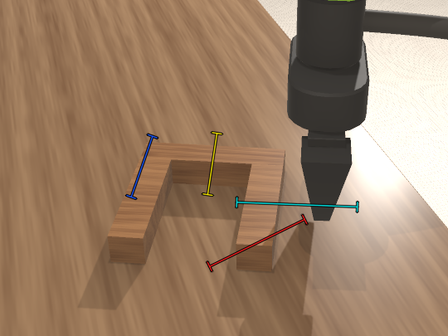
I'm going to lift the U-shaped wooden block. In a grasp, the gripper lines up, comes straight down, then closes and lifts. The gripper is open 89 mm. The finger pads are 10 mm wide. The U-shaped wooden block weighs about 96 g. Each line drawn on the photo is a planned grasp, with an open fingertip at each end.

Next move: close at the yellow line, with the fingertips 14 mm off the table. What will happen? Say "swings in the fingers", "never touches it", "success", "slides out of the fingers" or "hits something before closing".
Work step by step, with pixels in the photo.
Open fingertips: (207, 194) and (216, 133)
Way in: clear.
The fingers overlap it by 8 mm from their tips.
Width at the pads: 24 mm
Once gripped, the pads press on it head-on.
Weight: about 96 g
Center of mass: (206, 193), 40 mm horizontally from the middle of where it's gripped
The pads can hold that.
Answer: success
